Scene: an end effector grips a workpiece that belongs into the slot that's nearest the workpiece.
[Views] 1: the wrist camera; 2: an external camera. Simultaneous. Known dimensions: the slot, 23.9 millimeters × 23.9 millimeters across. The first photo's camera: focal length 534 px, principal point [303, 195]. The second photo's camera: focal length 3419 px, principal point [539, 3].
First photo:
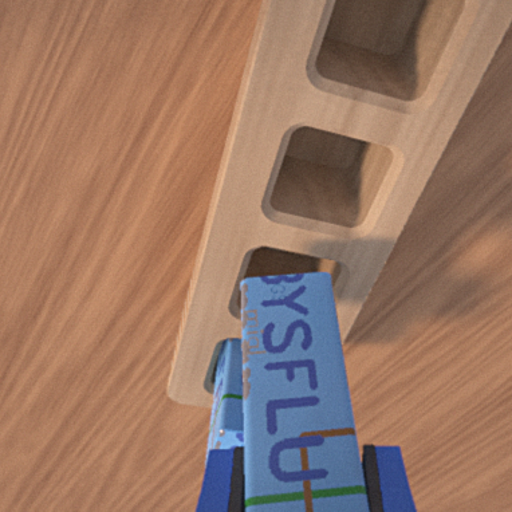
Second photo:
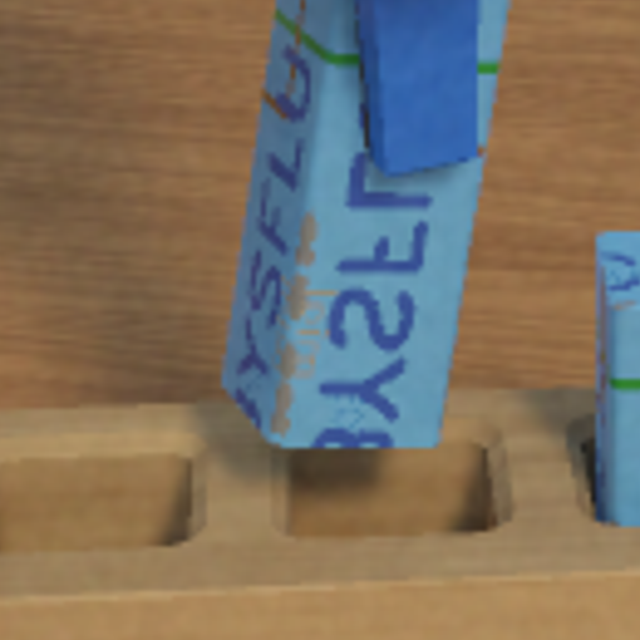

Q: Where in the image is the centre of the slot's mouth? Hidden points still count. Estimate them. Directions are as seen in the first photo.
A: [287, 291]
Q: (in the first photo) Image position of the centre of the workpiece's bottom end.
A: [286, 298]
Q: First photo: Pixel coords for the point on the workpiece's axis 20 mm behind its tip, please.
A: [293, 378]
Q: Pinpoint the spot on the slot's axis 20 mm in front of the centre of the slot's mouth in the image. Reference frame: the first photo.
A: [288, 354]
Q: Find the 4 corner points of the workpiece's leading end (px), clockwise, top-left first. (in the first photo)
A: [240, 277], [331, 270], [327, 317], [246, 324]
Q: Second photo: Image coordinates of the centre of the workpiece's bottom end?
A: [328, 415]
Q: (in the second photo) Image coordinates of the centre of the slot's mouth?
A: [390, 476]
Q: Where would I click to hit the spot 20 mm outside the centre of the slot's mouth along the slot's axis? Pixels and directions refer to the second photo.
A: [386, 322]
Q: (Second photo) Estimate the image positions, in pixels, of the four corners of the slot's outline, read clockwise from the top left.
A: [286, 432], [485, 424], [499, 523], [288, 532]
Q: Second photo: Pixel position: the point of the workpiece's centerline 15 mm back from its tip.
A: [347, 292]
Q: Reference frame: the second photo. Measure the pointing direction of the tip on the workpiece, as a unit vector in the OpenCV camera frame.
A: [-0.15, 0.96, 0.22]
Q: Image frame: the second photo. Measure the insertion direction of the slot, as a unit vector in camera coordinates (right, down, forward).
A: [0.01, 0.93, 0.36]
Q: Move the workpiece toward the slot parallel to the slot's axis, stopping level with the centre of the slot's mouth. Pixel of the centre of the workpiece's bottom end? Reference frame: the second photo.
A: [331, 489]
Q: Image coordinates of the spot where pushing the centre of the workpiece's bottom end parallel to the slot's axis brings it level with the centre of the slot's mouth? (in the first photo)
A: [286, 271]
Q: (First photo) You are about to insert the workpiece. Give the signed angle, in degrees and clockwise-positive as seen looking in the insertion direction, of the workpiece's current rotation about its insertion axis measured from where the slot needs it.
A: -17.6°
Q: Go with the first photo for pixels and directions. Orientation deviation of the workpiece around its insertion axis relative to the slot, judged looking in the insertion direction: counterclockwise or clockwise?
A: counterclockwise
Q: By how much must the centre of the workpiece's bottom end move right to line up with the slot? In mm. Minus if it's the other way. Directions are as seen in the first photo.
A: 0.3
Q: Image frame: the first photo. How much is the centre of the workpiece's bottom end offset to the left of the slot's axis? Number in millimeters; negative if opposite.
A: 0.3
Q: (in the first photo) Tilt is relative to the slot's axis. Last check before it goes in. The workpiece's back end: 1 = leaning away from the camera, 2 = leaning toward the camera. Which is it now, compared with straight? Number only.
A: 1
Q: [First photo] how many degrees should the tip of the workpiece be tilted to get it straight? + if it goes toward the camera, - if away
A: -11.5°
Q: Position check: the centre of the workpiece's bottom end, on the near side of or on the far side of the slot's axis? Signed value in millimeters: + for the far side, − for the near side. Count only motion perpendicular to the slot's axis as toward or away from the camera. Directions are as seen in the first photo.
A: -7.3
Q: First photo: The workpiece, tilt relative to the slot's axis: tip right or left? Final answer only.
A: left
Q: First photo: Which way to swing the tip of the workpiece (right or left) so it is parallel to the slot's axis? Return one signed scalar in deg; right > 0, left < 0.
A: 4.0
